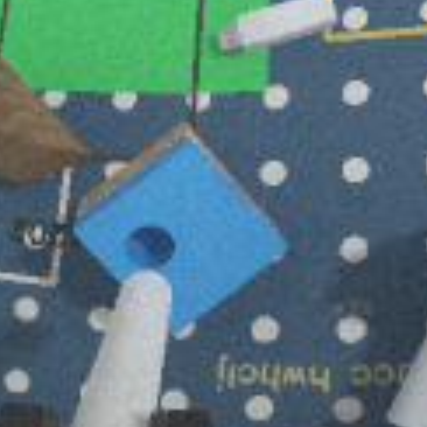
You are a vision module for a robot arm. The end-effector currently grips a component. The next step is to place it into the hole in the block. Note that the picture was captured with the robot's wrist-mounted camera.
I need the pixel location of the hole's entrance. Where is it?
(150, 247)
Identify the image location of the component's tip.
(146, 293)
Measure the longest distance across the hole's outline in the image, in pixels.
49
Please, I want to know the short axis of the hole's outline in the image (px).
43
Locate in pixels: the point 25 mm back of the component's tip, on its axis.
(138, 324)
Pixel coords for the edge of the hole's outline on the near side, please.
(150, 225)
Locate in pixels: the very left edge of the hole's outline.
(125, 246)
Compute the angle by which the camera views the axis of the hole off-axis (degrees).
17
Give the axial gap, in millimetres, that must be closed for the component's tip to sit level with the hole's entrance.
Hard to tell at this size: probably 27 to 54 mm. A closer look would settle it.
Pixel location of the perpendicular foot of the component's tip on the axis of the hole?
(149, 289)
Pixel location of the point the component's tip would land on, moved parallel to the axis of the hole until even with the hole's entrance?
(147, 251)
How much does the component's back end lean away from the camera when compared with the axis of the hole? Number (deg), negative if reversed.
-4
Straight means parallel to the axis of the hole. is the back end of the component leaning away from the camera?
no
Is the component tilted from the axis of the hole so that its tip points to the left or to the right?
Right
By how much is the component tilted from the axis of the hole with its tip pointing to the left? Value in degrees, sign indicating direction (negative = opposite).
-3
